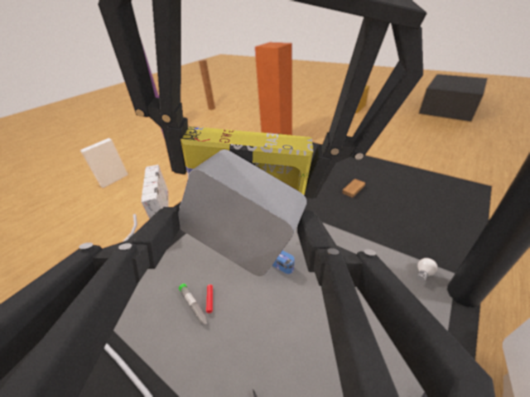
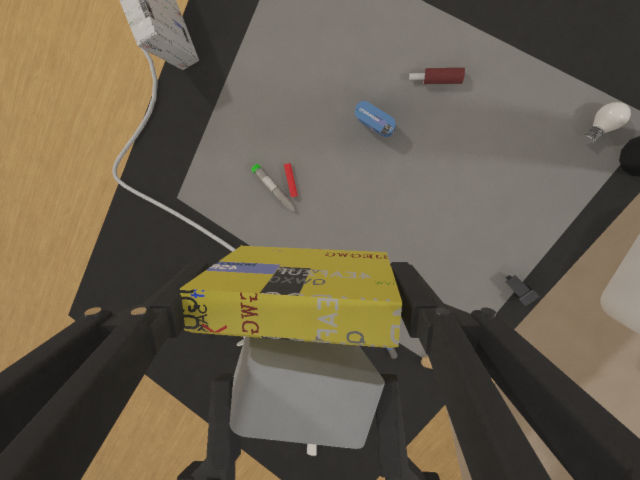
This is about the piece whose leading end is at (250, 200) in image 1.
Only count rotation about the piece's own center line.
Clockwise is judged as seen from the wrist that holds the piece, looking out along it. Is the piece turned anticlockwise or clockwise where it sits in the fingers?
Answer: Clockwise
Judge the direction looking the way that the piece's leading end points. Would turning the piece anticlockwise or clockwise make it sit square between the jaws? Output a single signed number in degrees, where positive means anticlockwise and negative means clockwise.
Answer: 22
